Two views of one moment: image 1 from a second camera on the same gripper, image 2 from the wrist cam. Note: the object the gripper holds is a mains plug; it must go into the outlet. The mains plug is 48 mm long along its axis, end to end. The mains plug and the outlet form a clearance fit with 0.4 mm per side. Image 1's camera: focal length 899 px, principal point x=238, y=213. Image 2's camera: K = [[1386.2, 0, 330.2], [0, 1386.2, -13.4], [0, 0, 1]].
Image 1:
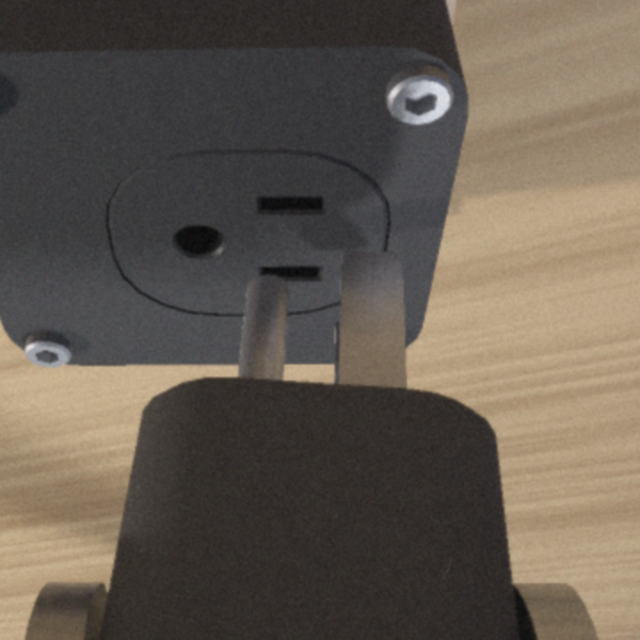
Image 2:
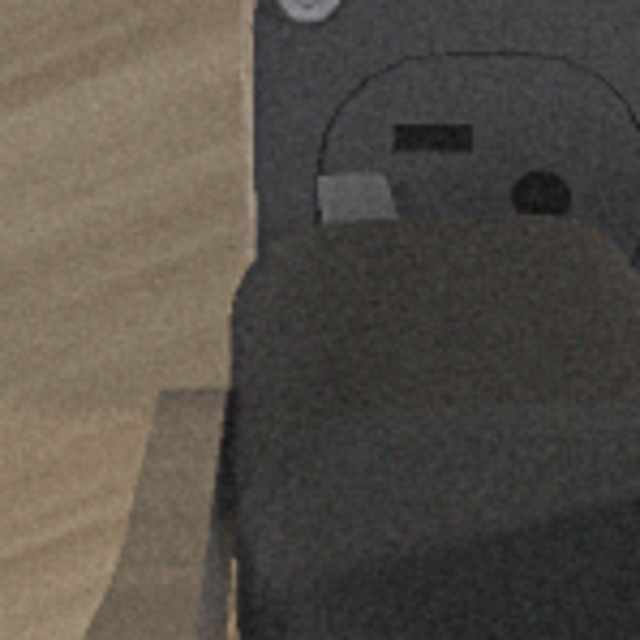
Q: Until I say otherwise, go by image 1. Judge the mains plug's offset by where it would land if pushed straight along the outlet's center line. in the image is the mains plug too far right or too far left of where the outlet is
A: too far right

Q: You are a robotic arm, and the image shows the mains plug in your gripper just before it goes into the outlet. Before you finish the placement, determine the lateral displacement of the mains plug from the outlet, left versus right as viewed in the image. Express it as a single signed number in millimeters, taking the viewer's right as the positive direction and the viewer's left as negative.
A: +8 mm

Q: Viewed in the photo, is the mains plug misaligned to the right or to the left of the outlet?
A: Right

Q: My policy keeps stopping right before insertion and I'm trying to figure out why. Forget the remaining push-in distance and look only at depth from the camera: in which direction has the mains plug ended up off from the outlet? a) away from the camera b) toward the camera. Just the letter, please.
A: b

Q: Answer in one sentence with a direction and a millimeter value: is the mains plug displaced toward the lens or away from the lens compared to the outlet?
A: It is displaced 1 mm toward the lens.

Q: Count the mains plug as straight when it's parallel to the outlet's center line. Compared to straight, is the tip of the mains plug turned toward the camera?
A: No

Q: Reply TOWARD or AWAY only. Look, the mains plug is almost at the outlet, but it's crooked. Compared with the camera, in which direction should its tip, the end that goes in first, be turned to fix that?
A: TOWARD

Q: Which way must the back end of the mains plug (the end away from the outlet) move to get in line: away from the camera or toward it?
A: Away from the camera

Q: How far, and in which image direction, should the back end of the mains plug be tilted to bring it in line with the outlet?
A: 5° to the right

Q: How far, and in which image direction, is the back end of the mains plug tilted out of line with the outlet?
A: 5° to the left
